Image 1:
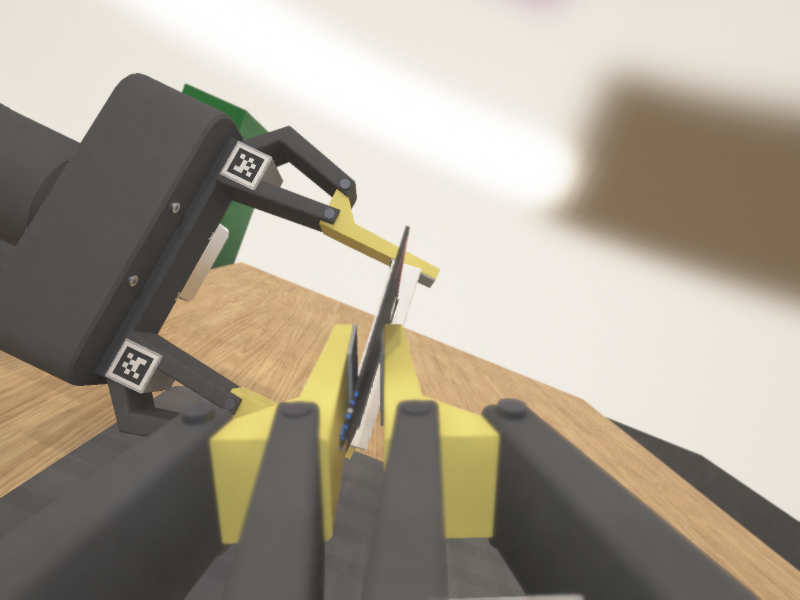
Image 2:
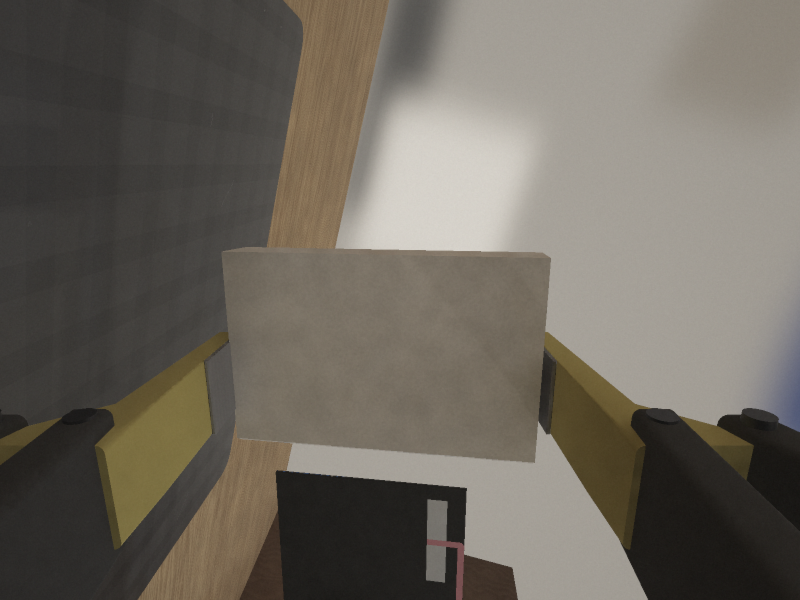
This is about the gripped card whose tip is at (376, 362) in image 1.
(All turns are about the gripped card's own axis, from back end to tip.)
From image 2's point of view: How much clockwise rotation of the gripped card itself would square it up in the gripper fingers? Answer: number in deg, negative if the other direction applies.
+17.5
